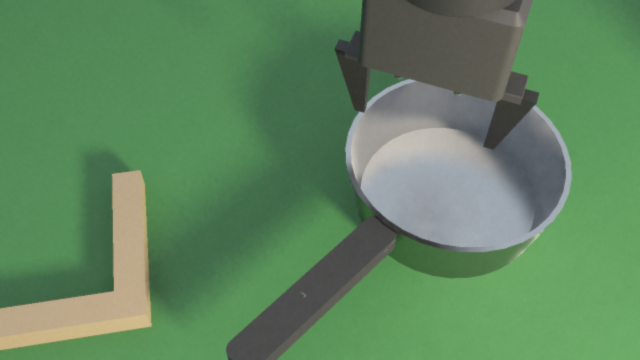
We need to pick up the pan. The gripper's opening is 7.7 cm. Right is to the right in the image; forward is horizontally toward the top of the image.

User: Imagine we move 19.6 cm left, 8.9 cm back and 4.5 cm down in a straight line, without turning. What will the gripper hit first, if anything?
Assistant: Nothing
